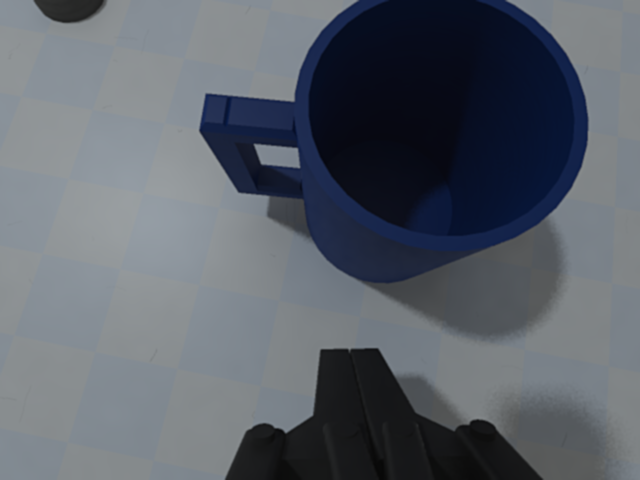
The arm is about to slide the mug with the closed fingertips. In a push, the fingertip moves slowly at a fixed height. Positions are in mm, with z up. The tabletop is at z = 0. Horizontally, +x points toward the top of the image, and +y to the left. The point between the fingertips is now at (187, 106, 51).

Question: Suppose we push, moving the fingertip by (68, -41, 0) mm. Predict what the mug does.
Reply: It slides, and turns counterclockwise by about 45° (seen from above).

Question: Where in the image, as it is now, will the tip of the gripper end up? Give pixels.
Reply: (463, 177)

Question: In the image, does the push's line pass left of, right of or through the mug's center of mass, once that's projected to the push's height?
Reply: Right of it

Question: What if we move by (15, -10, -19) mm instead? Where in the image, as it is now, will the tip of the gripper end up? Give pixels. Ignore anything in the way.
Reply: (372, 331)

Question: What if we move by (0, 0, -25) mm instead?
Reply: (344, 372)

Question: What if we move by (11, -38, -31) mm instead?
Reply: (437, 341)

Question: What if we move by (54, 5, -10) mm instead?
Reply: (332, 222)
